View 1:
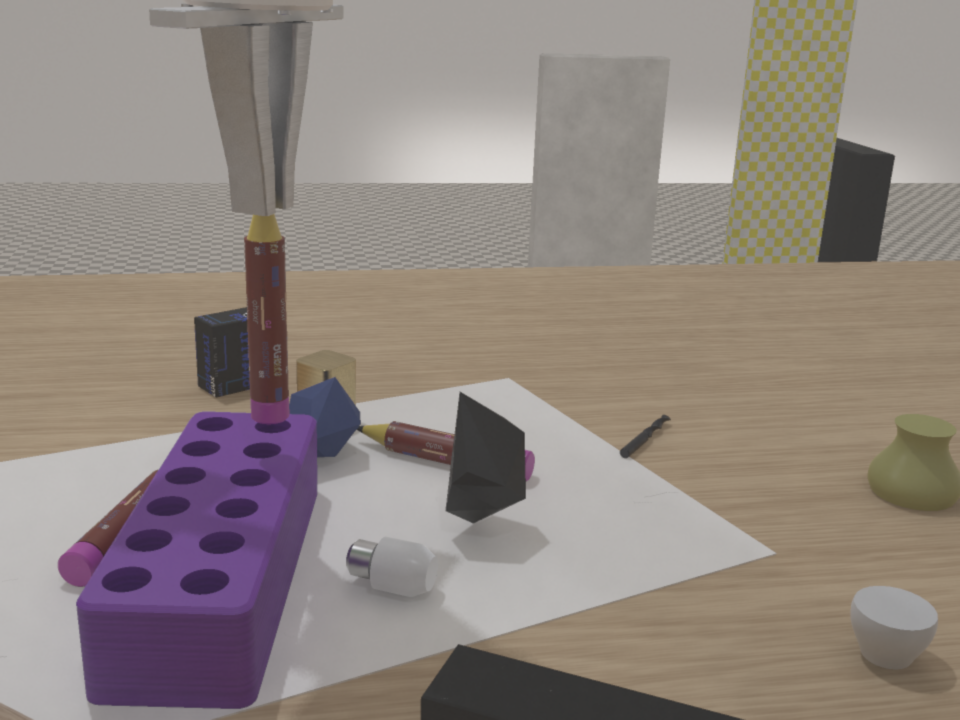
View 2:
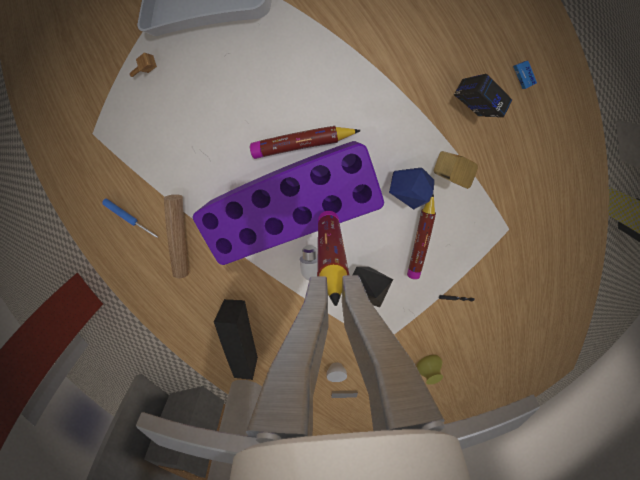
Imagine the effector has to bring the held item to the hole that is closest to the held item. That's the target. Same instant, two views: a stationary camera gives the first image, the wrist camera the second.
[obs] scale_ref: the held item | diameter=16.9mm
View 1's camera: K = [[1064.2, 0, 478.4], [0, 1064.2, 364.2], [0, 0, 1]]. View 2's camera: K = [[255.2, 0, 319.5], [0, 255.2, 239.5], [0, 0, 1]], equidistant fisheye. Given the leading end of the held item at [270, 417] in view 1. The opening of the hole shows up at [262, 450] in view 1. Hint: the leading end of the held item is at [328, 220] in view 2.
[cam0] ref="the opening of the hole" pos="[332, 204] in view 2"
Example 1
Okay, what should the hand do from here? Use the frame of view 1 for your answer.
Move the held item 4.1 mm to the left and 7.0 mm further from the camera. Then slide it straight in.
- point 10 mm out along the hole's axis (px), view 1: [261, 430]
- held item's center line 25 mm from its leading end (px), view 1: [268, 365]
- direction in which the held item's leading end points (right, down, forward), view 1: [-0.04, 0.94, 0.35]
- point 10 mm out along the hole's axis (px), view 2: [332, 208]
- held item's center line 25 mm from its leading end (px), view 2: [329, 232]
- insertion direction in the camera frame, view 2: [0.00, -0.43, 0.90]
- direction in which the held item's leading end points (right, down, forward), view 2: [0.00, -0.43, 0.90]
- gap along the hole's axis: 19.1 mm
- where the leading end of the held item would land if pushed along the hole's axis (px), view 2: [327, 212]
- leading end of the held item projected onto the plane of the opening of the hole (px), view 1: [271, 456]
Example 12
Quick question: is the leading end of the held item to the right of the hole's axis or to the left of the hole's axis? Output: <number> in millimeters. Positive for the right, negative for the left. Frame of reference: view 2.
-4.6
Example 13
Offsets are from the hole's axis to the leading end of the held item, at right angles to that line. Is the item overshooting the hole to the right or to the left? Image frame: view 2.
left
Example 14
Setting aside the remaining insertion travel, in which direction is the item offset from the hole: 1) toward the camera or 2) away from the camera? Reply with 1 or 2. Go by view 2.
2
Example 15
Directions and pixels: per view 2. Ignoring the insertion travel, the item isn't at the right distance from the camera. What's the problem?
It's too far from the camera.
